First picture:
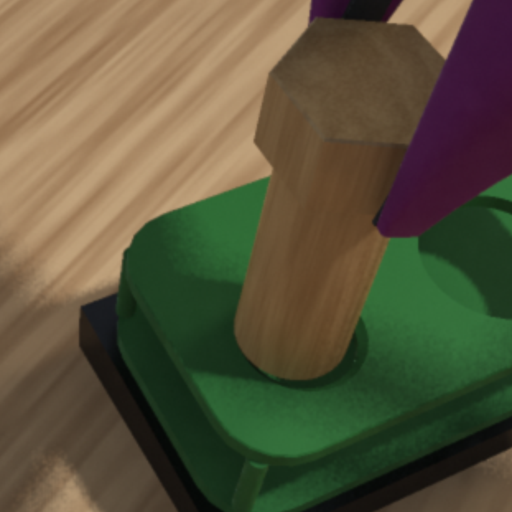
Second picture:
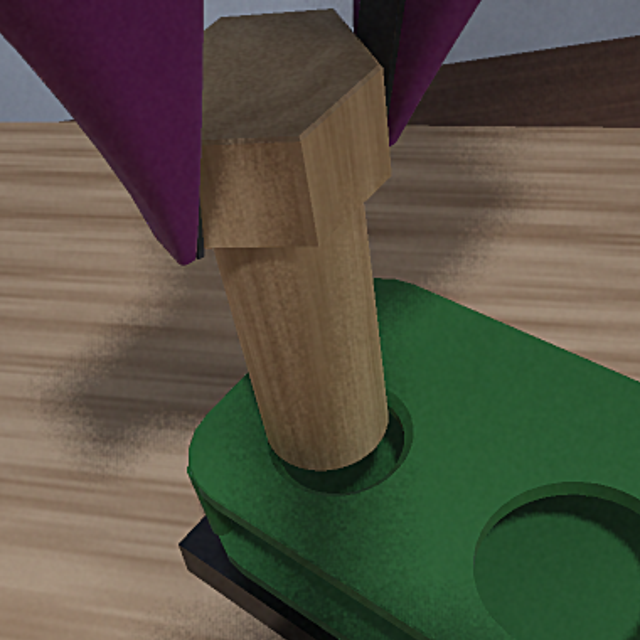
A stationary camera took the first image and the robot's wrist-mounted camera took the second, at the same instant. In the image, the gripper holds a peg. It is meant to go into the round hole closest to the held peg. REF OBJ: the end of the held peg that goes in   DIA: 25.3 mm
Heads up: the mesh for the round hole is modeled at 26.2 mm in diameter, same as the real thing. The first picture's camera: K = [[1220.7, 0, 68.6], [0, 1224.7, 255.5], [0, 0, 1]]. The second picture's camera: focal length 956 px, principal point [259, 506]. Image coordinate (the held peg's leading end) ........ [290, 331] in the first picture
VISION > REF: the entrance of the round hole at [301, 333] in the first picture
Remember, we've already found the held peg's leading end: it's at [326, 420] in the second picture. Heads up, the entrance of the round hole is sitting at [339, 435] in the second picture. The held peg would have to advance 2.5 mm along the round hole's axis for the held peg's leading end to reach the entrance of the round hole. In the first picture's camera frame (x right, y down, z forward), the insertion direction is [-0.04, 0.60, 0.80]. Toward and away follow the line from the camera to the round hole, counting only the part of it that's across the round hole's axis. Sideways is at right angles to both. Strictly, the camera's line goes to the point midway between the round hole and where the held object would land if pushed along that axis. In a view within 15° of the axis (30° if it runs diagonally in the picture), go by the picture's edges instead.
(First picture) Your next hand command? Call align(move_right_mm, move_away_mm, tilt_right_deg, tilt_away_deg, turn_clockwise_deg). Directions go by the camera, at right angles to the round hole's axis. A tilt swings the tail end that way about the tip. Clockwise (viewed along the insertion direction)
align(2.3, 2.3, 1, -1, 0)
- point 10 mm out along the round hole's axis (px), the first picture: [310, 308]
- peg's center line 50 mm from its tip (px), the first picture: [337, 183]
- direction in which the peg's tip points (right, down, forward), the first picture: [-0.03, 0.61, 0.79]
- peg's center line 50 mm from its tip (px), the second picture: [287, 227]
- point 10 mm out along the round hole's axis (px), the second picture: [333, 404]
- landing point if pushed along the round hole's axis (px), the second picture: [327, 428]
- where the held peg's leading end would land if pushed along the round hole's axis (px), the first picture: [288, 337]

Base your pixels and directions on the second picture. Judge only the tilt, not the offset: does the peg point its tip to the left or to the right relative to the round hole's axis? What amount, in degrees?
left, 1°
